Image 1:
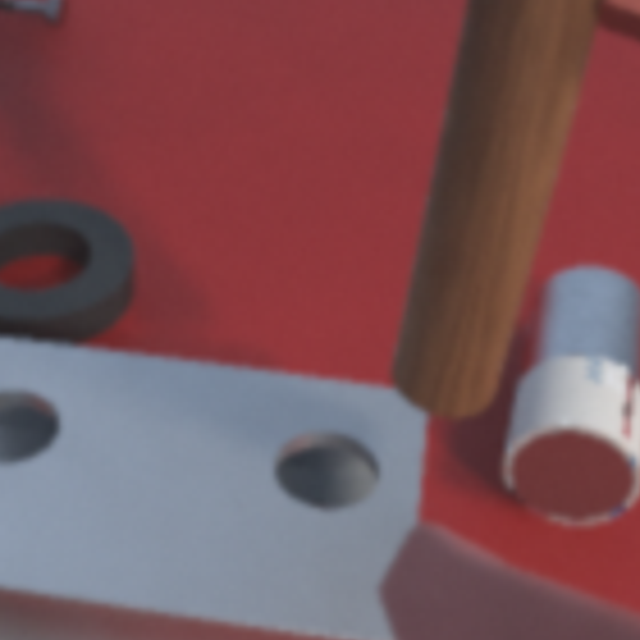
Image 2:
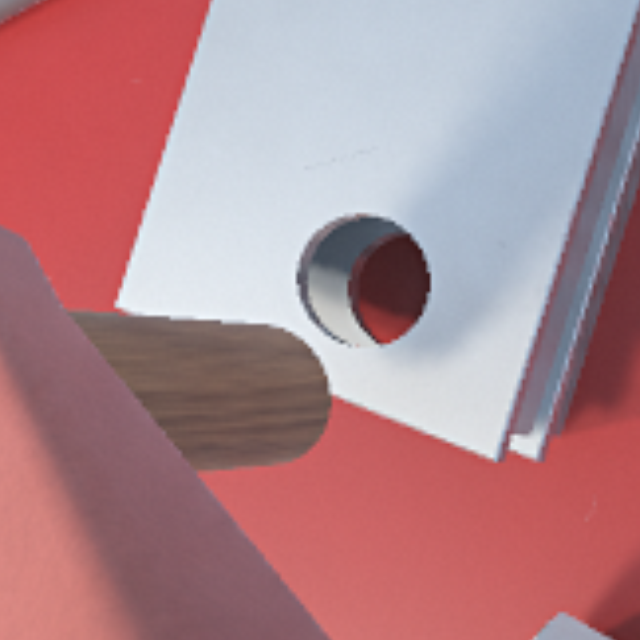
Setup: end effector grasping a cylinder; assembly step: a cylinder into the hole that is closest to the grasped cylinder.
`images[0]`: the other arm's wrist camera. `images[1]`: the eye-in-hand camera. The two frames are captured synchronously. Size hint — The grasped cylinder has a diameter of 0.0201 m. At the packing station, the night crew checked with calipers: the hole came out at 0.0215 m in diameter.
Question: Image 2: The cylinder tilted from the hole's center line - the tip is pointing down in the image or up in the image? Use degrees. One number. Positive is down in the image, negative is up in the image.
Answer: -2

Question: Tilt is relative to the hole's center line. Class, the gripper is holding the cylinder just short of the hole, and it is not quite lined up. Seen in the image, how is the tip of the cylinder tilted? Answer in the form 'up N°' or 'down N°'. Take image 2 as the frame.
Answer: up 2°

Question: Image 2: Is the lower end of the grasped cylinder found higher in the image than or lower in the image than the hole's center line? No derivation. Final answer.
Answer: lower

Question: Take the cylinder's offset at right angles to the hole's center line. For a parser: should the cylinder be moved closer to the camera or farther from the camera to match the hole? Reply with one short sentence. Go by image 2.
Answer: It should be moved closer to the camera.

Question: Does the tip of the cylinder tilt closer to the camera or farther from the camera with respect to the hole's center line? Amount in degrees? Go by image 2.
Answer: 1° closer
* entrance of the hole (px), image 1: (326, 469)
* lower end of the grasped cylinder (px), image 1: (443, 379)
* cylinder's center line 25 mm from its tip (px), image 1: (468, 277)
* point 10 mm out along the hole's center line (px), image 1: (330, 434)
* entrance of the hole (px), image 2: (361, 279)
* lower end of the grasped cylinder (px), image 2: (263, 393)
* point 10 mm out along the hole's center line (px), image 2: (338, 274)
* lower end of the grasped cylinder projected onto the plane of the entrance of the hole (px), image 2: (333, 398)
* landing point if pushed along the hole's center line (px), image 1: (423, 477)

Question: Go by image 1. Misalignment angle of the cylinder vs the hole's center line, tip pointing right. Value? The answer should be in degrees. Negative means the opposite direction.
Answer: -2
